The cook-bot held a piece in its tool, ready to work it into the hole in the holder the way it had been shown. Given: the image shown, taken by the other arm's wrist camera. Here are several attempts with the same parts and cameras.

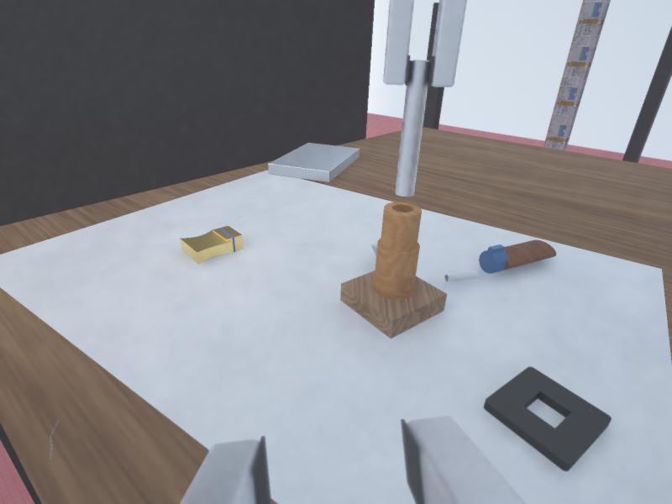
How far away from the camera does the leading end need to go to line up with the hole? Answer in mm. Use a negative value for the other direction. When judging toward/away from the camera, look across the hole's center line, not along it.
0.0
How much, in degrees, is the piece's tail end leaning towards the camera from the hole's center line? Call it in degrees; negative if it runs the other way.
0
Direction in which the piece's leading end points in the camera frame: [-0.03, 0.88, 0.47]

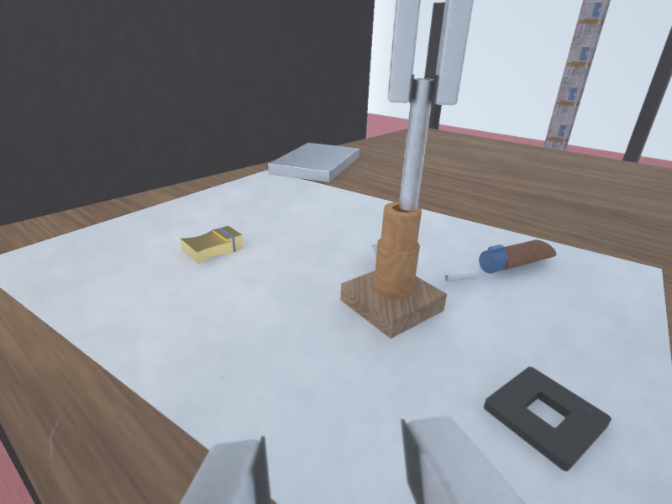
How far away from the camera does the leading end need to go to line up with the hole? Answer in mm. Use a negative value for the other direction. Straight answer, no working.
-0.8
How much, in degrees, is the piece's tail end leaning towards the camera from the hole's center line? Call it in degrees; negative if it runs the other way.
0
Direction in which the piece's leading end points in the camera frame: [-0.03, 0.88, 0.47]

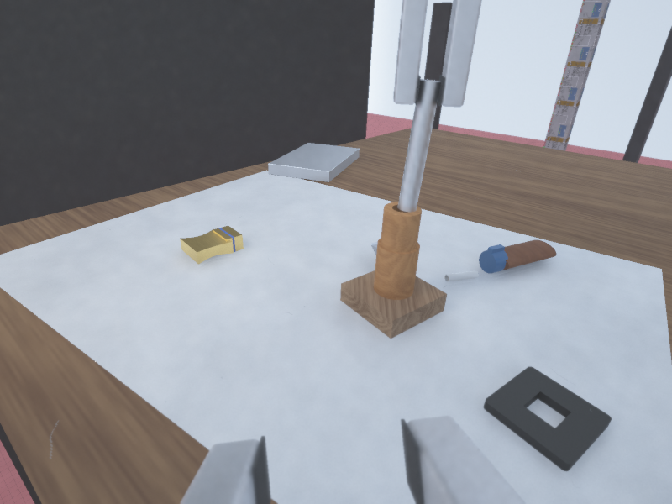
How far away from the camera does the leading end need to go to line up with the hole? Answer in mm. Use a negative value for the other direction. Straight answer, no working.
1.0
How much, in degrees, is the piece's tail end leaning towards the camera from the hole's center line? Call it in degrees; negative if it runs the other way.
-2
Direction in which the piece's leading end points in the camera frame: [-0.09, 0.89, 0.45]
